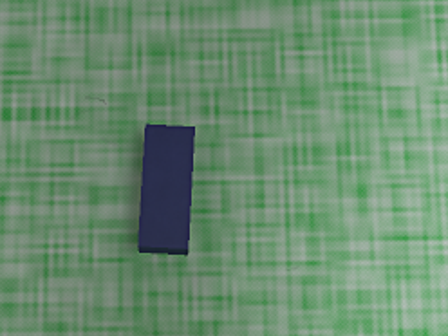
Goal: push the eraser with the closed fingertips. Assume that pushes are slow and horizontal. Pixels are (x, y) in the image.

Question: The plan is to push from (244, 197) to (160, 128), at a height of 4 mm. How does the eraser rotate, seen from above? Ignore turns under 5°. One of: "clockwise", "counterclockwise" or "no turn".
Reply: counterclockwise
